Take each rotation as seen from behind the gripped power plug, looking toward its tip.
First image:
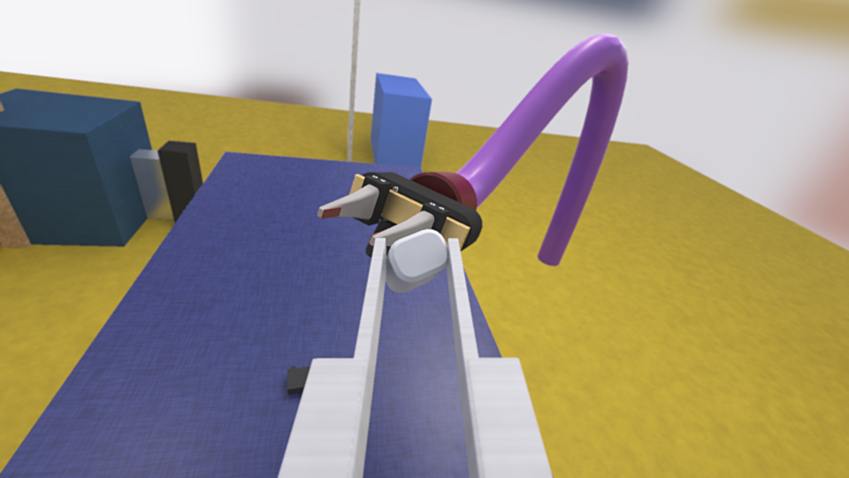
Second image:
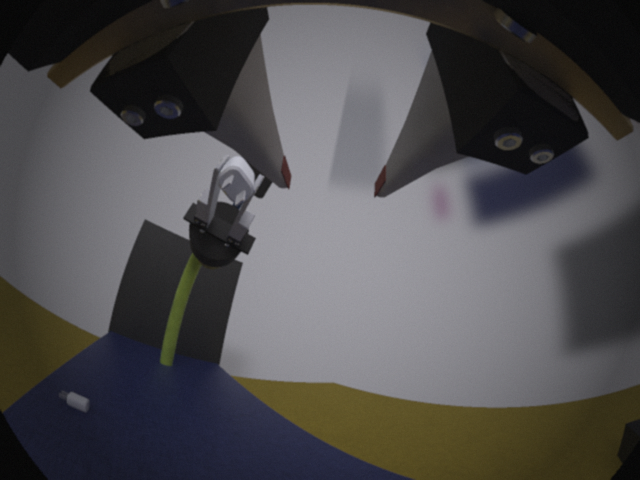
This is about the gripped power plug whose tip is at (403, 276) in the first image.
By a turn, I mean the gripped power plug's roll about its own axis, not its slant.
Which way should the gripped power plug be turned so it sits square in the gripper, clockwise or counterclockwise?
clockwise
